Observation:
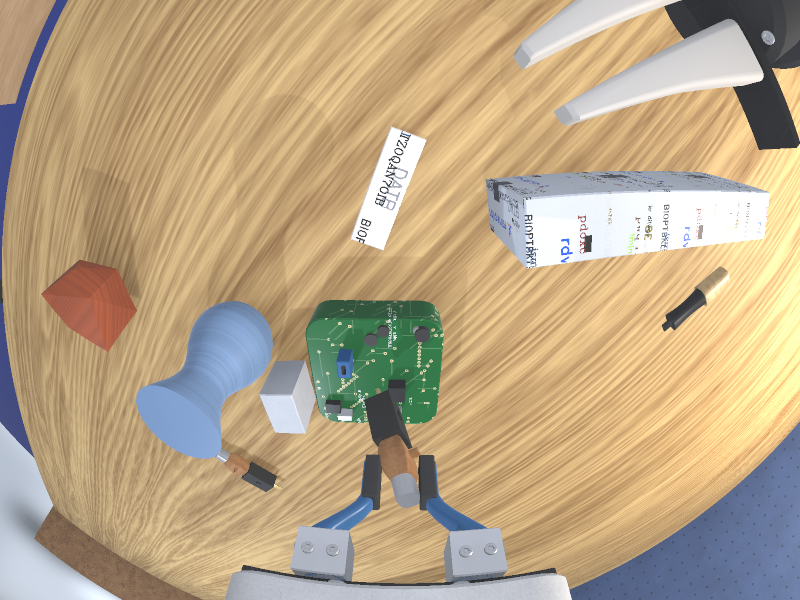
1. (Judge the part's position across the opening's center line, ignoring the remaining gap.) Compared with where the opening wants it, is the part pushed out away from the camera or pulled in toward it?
Pushed out

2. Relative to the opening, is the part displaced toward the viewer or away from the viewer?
Away from the viewer

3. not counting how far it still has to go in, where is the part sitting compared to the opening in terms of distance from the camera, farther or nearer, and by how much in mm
farther, 8.7 mm

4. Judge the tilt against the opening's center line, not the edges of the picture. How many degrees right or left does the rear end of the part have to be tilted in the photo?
13° left.

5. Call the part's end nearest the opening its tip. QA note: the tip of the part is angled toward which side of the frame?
Left

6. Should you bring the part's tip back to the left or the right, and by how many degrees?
The right, 13°

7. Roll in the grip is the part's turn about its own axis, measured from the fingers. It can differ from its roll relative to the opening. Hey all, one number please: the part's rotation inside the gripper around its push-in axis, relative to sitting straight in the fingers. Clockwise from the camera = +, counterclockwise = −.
-22°

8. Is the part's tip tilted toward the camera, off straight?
No.

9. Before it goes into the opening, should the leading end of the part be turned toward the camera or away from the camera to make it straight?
toward

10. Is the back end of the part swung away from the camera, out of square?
No

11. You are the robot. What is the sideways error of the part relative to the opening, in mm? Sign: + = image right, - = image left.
+19.3 mm

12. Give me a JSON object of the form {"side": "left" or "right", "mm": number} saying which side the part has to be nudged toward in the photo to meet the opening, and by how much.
{"side": "left", "mm": 19.3}

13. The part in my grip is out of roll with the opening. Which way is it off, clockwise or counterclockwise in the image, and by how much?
Counterclockwise, by 22°.
